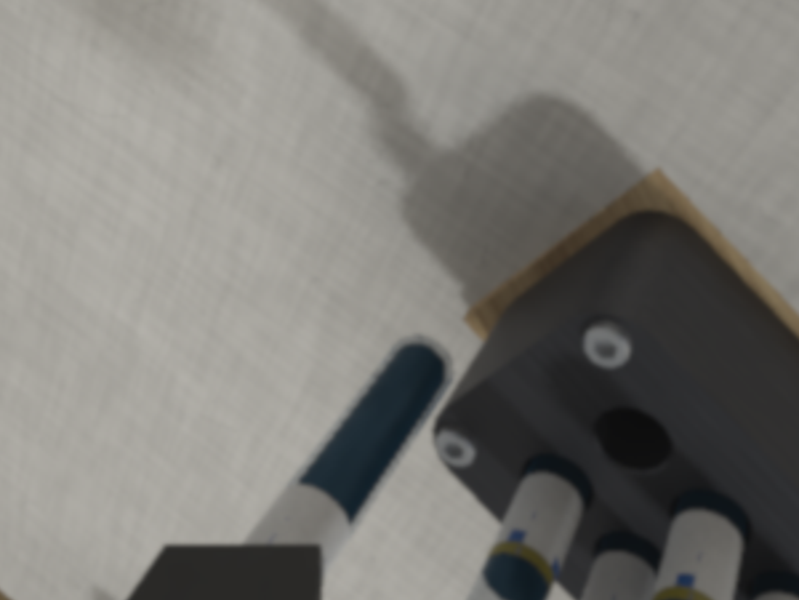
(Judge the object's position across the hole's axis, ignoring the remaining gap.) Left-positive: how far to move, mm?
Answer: -29.4 mm
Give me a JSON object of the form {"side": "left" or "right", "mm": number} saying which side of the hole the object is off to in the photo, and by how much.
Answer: {"side": "left", "mm": 29.4}
